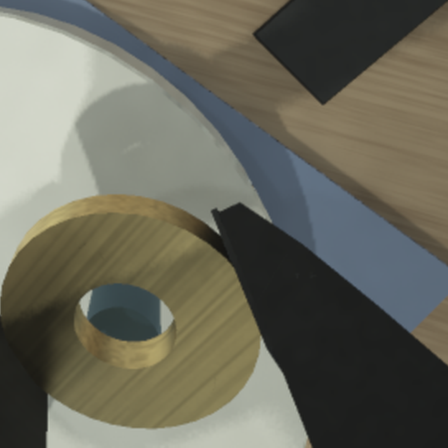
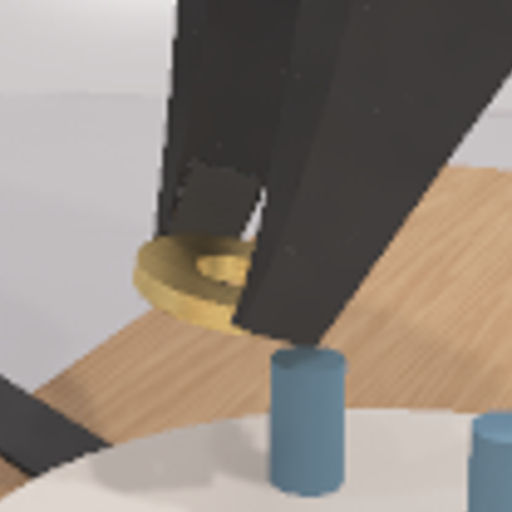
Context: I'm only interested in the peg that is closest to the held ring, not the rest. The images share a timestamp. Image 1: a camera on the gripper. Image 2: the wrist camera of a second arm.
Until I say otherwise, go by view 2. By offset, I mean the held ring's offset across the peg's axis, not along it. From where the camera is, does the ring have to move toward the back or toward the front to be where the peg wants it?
front

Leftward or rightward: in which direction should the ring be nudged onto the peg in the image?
Rightward

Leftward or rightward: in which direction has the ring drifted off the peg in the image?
Leftward

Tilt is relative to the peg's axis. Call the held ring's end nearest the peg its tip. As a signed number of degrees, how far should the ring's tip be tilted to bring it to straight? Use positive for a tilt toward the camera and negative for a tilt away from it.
+2°
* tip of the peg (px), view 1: [121, 344]
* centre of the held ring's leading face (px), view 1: [126, 302]
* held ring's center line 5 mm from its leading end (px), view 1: [124, 325]
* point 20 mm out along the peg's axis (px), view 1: [113, 428]
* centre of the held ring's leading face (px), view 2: [230, 295]
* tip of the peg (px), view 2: [307, 358]
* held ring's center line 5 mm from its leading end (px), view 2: [235, 272]
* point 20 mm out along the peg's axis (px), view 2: [309, 262]
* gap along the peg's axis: 11.7 mm
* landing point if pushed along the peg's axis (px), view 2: [230, 350]
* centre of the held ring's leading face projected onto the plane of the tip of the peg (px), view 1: [129, 266]

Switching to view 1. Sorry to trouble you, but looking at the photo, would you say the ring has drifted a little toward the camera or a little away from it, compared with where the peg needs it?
toward
